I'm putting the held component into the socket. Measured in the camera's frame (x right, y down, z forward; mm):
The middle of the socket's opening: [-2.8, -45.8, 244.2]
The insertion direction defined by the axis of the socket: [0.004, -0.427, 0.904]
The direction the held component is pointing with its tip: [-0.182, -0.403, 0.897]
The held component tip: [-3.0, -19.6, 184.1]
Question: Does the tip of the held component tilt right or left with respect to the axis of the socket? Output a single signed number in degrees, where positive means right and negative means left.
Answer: -11

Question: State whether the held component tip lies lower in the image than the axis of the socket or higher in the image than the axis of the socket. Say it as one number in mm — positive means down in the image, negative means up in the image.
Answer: -2.0

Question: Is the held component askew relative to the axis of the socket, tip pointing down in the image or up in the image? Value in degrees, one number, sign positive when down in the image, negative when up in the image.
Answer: 1
